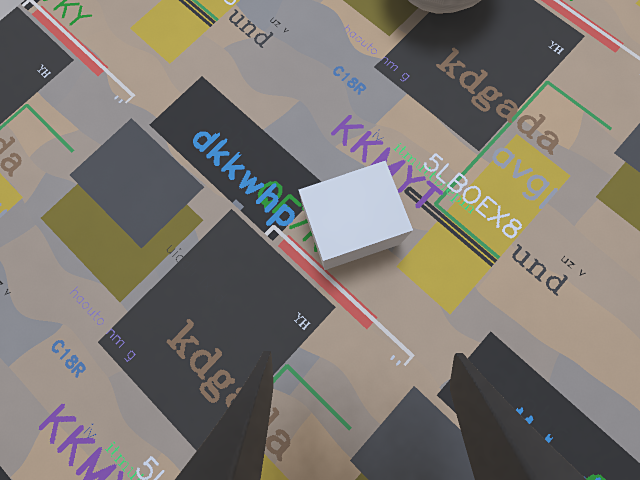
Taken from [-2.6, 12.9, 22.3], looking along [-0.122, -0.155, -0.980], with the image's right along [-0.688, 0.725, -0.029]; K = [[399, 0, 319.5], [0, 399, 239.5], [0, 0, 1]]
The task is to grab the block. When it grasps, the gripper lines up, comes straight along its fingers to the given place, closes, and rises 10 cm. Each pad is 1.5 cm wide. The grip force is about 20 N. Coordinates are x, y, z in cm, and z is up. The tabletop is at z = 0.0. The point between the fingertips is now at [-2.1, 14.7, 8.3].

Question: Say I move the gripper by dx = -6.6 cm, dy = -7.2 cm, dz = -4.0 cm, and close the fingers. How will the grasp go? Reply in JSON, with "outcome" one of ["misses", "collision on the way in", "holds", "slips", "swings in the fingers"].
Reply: {"outcome": "misses"}
